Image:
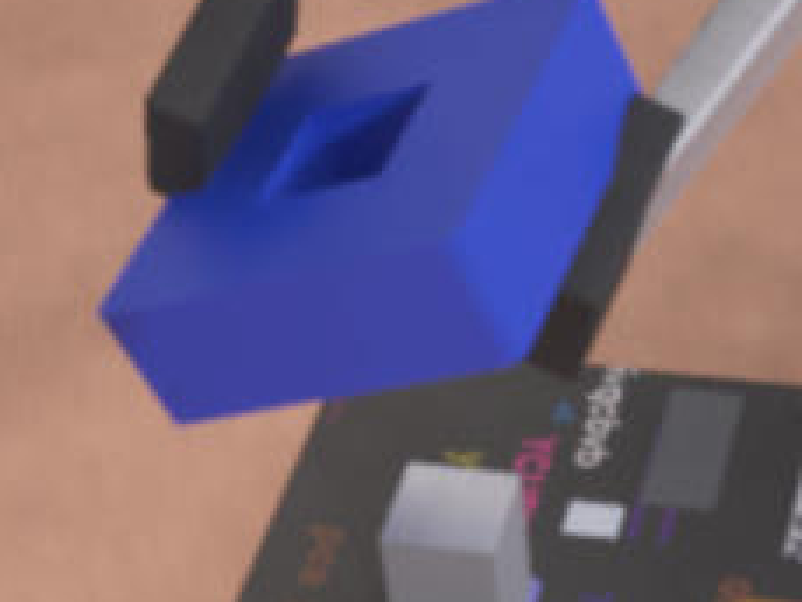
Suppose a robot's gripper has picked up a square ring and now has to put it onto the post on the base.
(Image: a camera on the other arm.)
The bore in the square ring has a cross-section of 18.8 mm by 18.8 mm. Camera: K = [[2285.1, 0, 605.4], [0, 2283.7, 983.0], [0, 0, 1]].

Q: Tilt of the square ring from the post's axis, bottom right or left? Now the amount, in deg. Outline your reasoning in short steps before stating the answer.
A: Bottom at [410, 260]
10 mm back along its center line: [372, 194]
If it were straight, that would be at [400, 191]
The difference has a component of 28.9 px left
At about 8.16 px/mm, that's 28.9 / 8.16 = 3.5 mm
Its back end leans asin(3.5 / 10) = 20° that way, so its bottom points right
So: right, 20°
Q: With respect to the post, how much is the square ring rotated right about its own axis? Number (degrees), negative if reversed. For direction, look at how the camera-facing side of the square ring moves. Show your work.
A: Across its bottom, its midline runs from [245, 296] to [590, 221]
Matched to the post, that would run from [239, 308] to [595, 209]
So it's rolled about 5° left
So: -5
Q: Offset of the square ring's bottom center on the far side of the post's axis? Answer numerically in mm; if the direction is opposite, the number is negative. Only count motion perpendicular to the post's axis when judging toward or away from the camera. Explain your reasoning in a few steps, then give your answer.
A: Bottom at [410, 260], post at [450, 507]
Gap along the axis ≈ 35.7 mm
Pushed straight on, it lands at [439, 479]
Its miss has a component of 28.8 px farther from the camera
Scale that way ≈ 4.86 px/mm
Offset = 28.8 / 4.86 = 5.9 mm
So: 5.9
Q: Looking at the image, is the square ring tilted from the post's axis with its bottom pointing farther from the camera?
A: no
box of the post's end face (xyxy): [379, 463, 520, 553]
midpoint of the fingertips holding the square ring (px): [366, 248]
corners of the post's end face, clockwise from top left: [409, 463], [520, 475], [493, 553], [379, 540]
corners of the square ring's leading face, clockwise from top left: [316, 174], [651, 92], [523, 365], [167, 430]
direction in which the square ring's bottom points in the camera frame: [0.41, 0.60, 0.68]
